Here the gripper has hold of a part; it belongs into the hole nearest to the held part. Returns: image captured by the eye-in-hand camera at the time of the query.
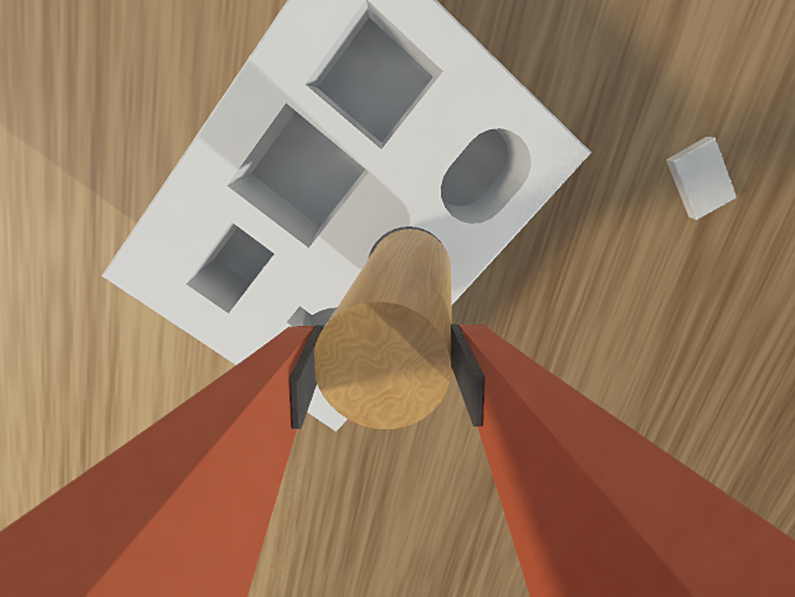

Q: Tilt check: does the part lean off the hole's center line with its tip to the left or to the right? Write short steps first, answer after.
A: Tip at (410, 269)
50 mm back along its center line: (397, 313)
If it were straight, that would be at (419, 320)
The difference has a component of 20.4 px to the left
At about 3.52 px/mm, that's 20.4 / 3.52 = 5.8 mm
Its tail end leans asin(5.8 / 50) = 7° that way, so its tip points to the right
Final answer: Right
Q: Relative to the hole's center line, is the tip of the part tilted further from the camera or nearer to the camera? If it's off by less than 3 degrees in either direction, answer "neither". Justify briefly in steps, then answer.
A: Tip at (410, 269)
50 mm back along its center line: (397, 313)
If it were straight, that would be at (419, 320)
The difference has a component of 10.2 px nearer to the camera
At about 3.26 px/mm, that's 10.2 / 3.26 = 3.1 mm
Its tail end leans asin(3.1 / 50) = 4° that way, so its tip points further from the camera
Final answer: Further
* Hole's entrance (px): (408, 266)
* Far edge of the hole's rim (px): (414, 304)
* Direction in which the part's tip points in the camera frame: [0.09, -0.31, 0.95]
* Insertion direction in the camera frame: [-0.04, -0.35, 0.94]
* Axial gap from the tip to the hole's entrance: 8.5 mm
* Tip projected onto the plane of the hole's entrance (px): (409, 263)
